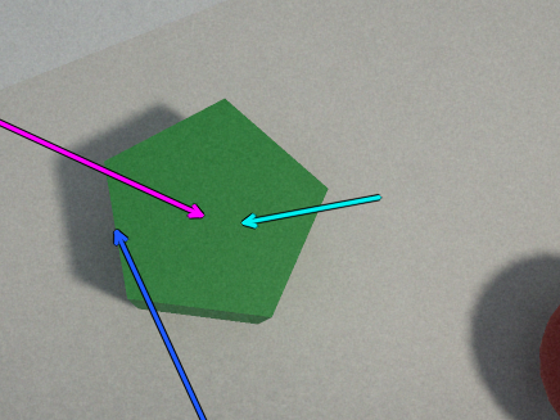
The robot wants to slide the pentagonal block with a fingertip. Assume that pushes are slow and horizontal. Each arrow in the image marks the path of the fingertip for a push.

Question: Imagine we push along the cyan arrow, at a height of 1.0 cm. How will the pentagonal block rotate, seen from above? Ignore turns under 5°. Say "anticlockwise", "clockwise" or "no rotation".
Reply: no rotation
